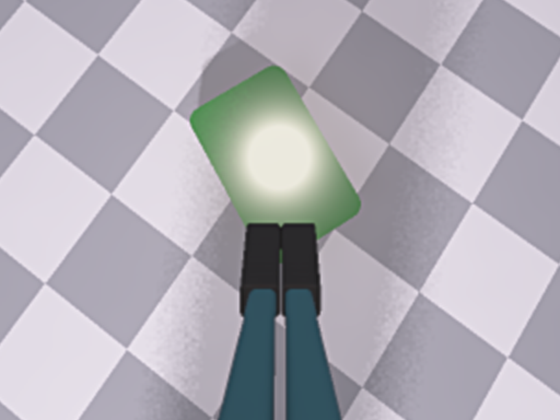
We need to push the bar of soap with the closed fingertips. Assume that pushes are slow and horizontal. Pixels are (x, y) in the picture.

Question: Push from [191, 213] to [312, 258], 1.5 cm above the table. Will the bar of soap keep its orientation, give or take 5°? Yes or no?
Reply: No

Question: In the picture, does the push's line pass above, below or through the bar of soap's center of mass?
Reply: Below it

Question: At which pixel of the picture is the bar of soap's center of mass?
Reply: [274, 161]

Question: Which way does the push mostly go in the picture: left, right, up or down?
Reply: right
